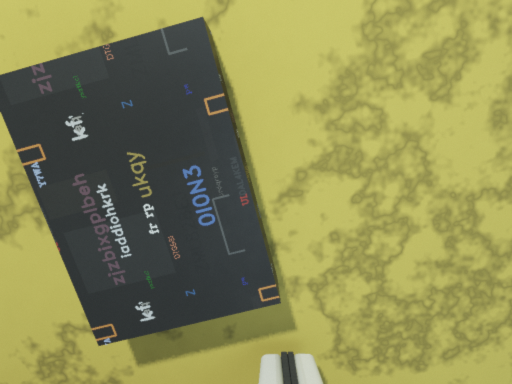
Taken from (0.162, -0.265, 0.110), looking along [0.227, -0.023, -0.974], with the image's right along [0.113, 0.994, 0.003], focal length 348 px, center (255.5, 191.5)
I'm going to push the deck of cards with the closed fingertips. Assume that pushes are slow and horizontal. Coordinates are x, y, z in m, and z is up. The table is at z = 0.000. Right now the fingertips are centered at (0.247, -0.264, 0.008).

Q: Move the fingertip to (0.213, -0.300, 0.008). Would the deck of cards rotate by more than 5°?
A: Yes
